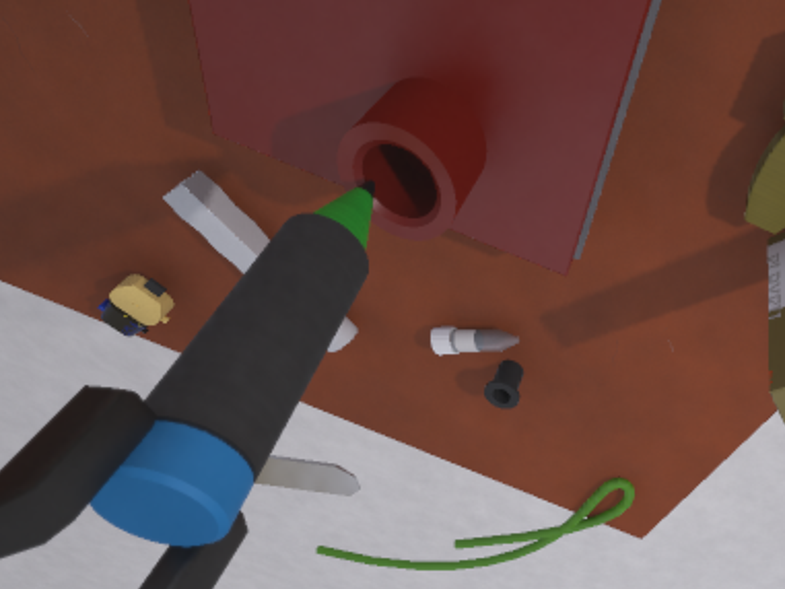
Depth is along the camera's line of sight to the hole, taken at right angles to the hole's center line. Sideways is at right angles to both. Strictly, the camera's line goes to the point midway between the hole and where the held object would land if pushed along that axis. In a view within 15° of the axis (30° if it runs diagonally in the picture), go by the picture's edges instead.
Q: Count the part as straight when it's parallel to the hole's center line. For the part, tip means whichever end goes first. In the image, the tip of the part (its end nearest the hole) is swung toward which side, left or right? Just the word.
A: left
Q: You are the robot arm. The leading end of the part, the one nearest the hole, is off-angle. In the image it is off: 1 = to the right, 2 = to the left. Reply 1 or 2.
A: 2
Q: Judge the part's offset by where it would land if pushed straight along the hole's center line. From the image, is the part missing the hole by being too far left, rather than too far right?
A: Yes
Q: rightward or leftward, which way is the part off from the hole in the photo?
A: leftward
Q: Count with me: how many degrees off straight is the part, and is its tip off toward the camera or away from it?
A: 7 degrees, away from the camera.
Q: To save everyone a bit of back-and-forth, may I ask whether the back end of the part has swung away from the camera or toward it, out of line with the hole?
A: Toward
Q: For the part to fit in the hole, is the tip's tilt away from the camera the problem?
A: Yes
